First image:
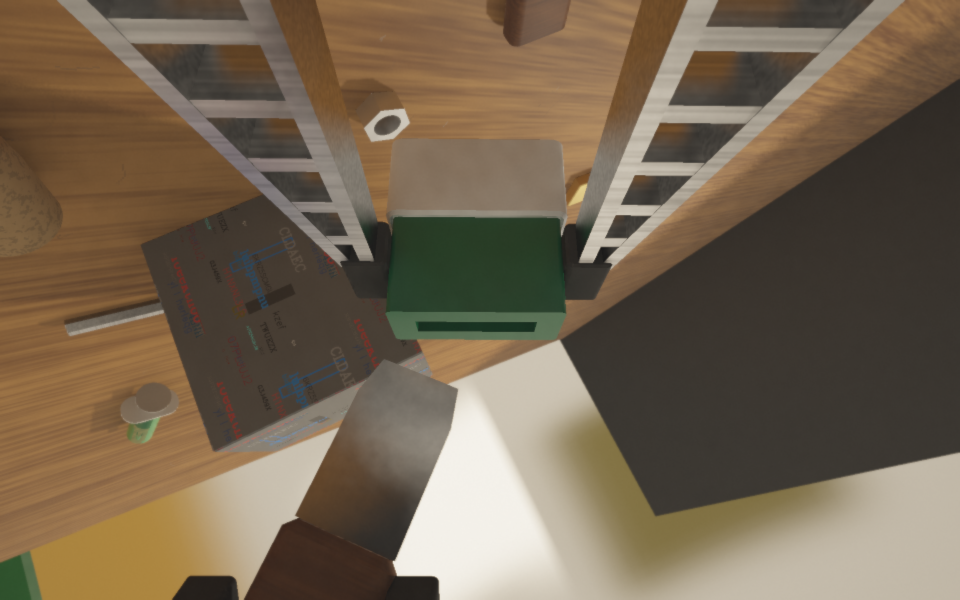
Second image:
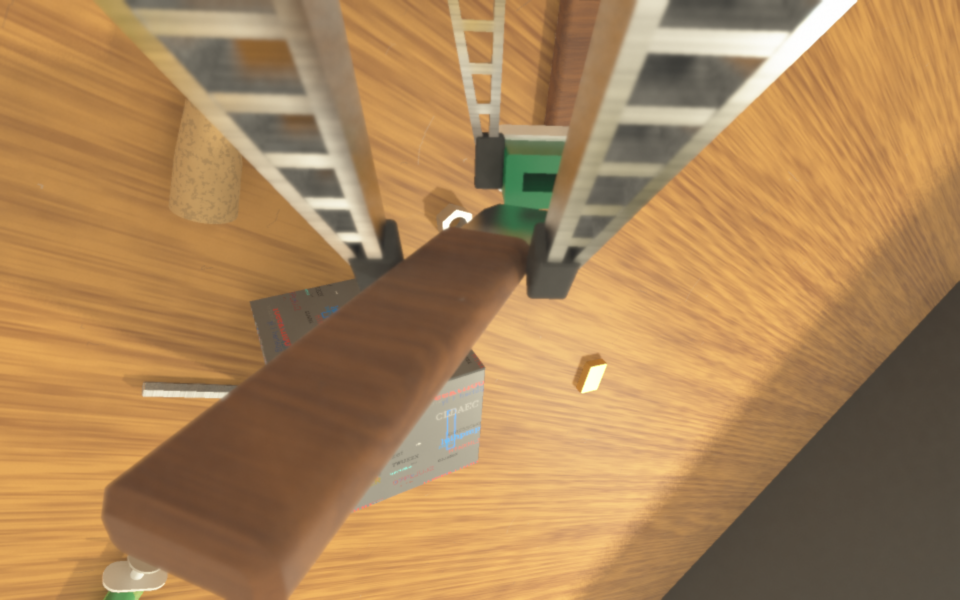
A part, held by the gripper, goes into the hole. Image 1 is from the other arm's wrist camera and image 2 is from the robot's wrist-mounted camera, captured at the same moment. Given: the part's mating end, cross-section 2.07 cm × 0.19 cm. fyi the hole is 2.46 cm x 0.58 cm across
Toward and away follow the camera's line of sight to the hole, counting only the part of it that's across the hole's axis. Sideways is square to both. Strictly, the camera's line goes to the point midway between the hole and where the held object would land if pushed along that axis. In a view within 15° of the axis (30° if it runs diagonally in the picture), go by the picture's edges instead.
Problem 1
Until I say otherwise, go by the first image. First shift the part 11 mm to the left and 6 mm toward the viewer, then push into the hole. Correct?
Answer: No. That move goes the wrong way. Swing the part's rear end 22° to the right, pivoting on its tip. Move the part 11 mm to the right and 6 mm toward the viewer. Then push it straight in.
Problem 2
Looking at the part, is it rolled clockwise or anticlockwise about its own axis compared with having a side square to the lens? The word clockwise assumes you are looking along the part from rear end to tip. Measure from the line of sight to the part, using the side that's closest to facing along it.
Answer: Anticlockwise
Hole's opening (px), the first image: (476, 326)
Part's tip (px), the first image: (421, 374)
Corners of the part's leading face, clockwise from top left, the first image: (384, 358), (458, 388), (458, 389), (384, 360)
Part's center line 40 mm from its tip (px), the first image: (328, 573)
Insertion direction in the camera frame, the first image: [0.00, -0.92, 0.39]
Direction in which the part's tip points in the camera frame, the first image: [0.37, -0.85, 0.38]
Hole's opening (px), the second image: (563, 183)
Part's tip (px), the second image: (526, 209)
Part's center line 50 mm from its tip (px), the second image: (461, 274)
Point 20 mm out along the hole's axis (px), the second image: (574, 203)
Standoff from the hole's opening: 9 mm
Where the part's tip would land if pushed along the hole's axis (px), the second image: (524, 200)
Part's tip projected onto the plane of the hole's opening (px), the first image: (422, 335)
